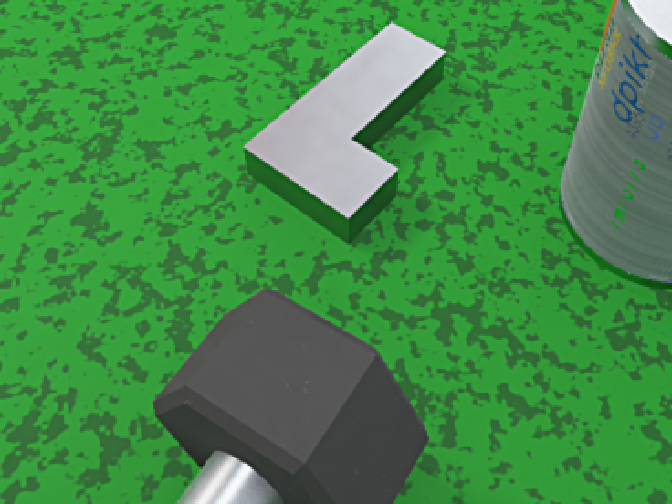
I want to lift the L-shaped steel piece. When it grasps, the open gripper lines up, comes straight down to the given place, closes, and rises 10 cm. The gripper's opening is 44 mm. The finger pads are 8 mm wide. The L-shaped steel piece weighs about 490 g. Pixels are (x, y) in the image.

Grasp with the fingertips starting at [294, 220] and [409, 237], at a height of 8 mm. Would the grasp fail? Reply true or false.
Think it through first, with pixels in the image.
Way in: clear.
The fingers overlap it by 10 mm from their tips.
They meet a corner or a slope.
That's too steep for friction to hold.
Answer: true
